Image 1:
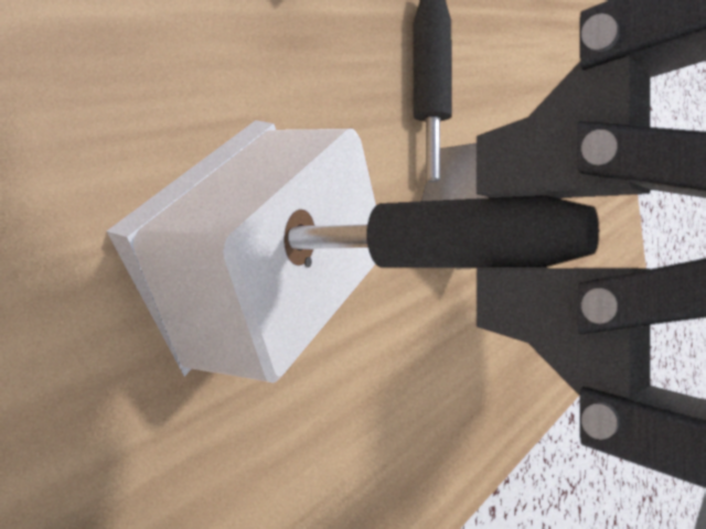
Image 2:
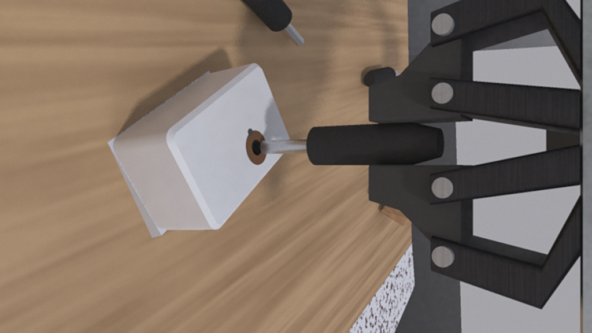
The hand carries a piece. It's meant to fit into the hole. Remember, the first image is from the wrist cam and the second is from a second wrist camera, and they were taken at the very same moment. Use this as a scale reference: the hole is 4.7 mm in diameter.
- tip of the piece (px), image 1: (292, 237)
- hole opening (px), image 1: (300, 237)
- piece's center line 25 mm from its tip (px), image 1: (421, 234)
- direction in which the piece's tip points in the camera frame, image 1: [-0.85, 0.00, 0.52]
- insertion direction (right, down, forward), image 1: [-0.86, -0.07, 0.50]
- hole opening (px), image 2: (256, 147)
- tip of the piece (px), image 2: (262, 147)
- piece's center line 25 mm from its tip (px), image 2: (338, 145)
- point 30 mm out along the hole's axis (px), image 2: (349, 136)
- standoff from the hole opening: 0.0003 m
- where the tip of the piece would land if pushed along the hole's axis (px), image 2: (261, 147)
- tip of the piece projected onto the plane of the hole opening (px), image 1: (291, 237)
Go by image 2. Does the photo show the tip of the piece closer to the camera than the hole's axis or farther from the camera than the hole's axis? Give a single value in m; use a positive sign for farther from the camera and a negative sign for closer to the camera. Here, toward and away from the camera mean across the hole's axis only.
+0.0026
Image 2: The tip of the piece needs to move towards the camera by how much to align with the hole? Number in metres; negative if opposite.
+0.0026
